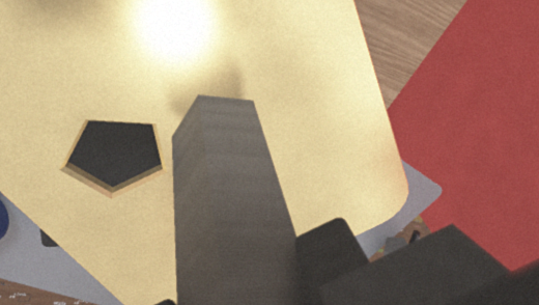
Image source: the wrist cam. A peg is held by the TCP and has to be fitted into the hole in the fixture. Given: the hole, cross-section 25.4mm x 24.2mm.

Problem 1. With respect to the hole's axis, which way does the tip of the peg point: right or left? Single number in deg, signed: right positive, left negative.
3
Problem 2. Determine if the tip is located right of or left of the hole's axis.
Right
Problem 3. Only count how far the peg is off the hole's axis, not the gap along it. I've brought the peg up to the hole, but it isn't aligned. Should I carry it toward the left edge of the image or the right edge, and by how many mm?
The left edge, 26.1 mm
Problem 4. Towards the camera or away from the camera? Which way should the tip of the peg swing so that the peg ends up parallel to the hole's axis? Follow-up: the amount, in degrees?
1° away
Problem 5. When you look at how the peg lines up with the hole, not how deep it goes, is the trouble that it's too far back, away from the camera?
No
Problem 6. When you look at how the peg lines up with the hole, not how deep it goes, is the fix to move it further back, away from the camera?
Yes
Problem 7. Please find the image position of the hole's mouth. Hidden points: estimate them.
(116, 158)
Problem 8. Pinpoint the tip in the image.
(218, 128)
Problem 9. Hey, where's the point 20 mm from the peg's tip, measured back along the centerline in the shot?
(228, 187)
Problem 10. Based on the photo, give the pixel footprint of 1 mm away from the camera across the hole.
3.0
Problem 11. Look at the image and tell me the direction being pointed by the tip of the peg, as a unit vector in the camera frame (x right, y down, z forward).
[-0.18, -0.49, 0.85]
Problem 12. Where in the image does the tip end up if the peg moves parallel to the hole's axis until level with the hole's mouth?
(214, 113)
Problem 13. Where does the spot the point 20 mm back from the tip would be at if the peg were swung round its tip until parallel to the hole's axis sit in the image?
(232, 185)
